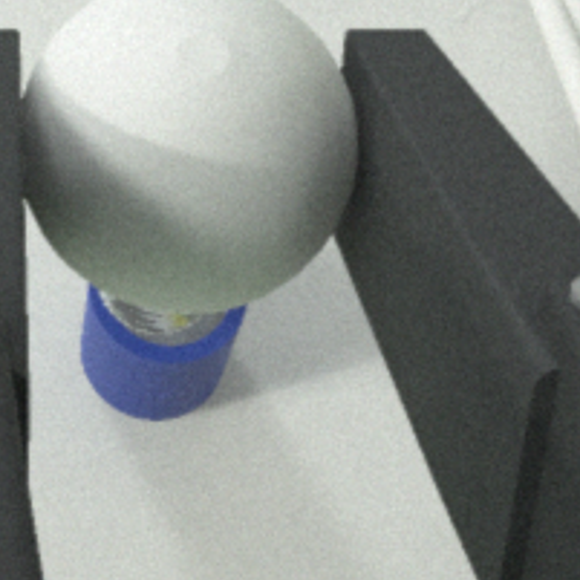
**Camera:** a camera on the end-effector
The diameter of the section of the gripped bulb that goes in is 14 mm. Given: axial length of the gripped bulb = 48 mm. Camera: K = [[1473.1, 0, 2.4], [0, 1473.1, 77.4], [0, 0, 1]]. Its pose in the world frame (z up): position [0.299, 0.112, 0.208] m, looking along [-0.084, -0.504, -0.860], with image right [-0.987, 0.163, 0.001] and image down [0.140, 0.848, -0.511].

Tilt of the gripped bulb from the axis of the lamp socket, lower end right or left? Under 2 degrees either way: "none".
none

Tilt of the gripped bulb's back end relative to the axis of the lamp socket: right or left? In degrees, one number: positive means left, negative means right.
0

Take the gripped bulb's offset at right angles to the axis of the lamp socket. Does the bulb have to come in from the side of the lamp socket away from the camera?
No

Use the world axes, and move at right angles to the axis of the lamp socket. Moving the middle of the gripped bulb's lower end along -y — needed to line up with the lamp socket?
Yes

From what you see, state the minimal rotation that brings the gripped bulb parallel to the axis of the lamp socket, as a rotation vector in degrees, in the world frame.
[0, 0, 0]

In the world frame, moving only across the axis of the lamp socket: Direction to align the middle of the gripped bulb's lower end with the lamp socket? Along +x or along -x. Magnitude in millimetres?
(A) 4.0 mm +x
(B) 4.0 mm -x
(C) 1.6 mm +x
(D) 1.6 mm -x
B

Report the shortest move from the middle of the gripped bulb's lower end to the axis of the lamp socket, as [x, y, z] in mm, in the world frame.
[-4.0, -4.7, 0.0]
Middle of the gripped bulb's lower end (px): (156, 279)
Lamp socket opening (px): (168, 286)
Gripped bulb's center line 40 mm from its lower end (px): (192, 103)
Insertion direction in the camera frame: [0.00, 0.51, 0.86]
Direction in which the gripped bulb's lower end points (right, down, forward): [0.01, 0.51, 0.86]
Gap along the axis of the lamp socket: 14.7 mm
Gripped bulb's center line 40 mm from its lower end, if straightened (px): (196, 105)
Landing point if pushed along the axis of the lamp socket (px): (145, 326)
